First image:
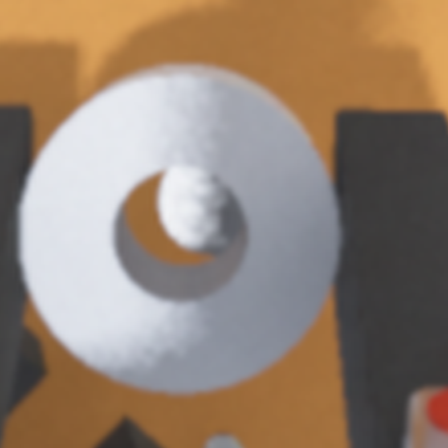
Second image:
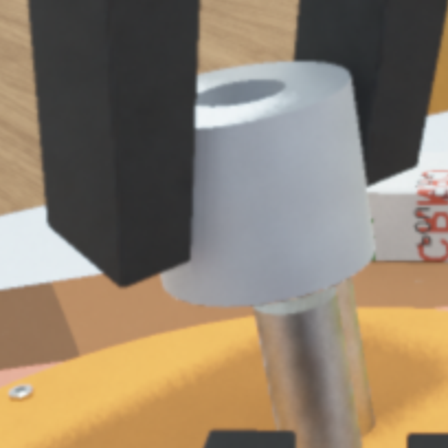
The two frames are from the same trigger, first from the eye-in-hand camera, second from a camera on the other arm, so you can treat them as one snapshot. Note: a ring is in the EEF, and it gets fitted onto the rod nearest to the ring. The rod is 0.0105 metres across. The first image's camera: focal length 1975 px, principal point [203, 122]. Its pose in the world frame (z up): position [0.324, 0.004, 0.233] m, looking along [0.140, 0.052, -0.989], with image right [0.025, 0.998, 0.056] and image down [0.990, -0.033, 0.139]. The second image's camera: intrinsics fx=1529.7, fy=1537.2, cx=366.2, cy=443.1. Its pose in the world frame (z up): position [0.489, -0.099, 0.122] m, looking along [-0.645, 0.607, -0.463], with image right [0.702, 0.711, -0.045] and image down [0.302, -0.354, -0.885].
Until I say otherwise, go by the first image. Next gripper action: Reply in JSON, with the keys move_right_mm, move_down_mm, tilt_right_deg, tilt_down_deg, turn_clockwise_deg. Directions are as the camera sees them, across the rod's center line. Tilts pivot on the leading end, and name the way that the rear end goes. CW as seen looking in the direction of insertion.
{"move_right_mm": 2.8, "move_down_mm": 0.1, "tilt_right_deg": 0, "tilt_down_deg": 0, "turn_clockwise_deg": 0}
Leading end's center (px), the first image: [184, 205]
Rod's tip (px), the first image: [216, 200]
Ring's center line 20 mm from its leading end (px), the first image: [180, 234]
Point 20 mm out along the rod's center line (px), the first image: [213, 227]
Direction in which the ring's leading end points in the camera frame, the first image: [0.01, -0.07, 1.00]
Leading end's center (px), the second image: [269, 265]
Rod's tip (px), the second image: [294, 296]
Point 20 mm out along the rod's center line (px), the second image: [265, 136]
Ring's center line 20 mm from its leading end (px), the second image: [239, 99]
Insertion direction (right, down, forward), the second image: [0.14, 0.88, 0.46]
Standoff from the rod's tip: 5.1 mm
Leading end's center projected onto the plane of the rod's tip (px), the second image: [276, 304]
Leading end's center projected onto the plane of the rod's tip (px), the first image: [186, 199]
